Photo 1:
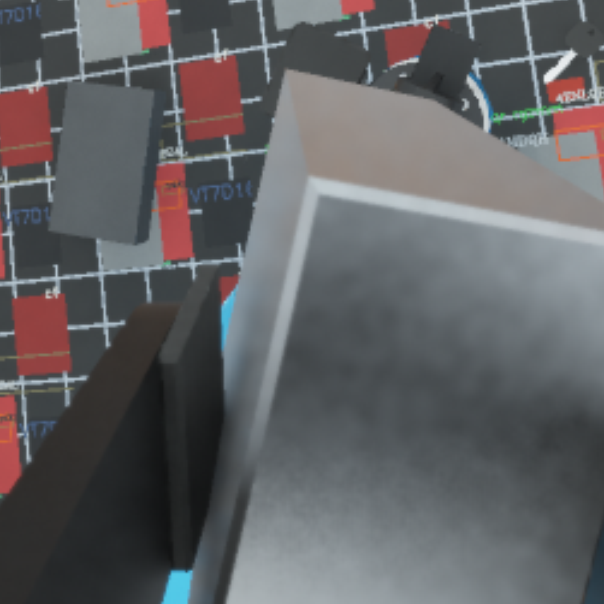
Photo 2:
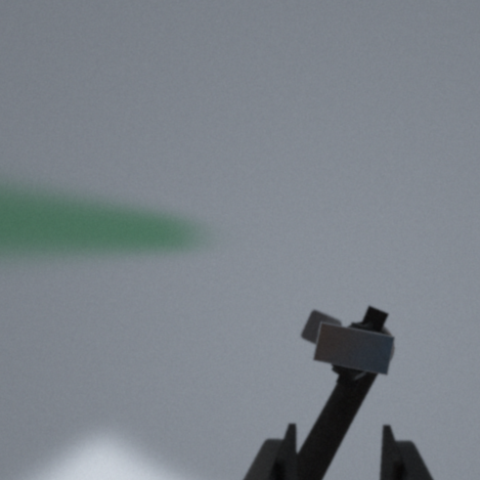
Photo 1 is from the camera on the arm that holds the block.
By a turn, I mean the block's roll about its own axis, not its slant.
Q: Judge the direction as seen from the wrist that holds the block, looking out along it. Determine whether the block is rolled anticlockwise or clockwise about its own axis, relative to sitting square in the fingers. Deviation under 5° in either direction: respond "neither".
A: clockwise

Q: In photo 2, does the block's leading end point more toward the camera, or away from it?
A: toward

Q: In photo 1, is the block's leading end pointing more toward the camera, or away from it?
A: away

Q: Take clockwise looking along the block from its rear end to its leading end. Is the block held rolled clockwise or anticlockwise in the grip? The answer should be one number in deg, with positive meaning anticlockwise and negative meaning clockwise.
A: -12
